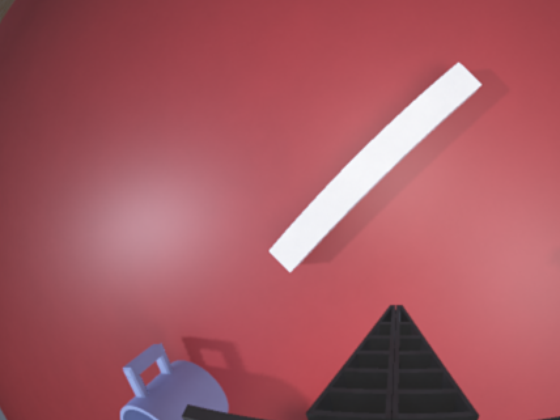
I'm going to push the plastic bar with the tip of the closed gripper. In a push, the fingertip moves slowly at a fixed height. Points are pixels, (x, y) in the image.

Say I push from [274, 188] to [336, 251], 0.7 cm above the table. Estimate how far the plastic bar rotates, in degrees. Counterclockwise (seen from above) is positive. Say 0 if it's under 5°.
25
